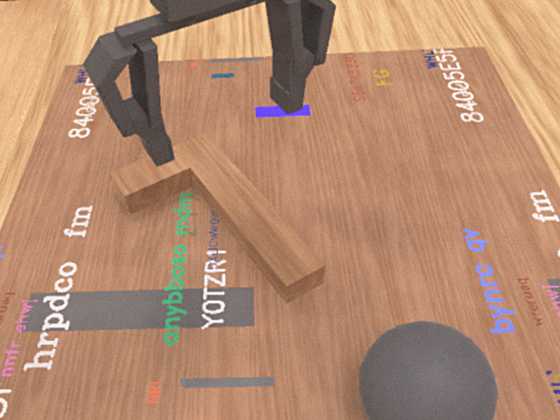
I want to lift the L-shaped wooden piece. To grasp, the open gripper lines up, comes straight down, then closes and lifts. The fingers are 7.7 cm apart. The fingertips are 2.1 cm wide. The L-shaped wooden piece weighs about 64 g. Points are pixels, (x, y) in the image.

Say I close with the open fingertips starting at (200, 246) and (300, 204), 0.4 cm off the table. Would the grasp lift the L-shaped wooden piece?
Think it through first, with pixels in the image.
Way in: clear.
The fingers overlap it by 1.5 cm from their tips.
Width at the pads: 2.9 cm
Once gripped, the pads press on it head-on.
Weight: about 64 g
Center of mass: (218, 201), 3.0 cm horizontally from the middle of where it's gripped
The pads can hold that.
Answer: Yes
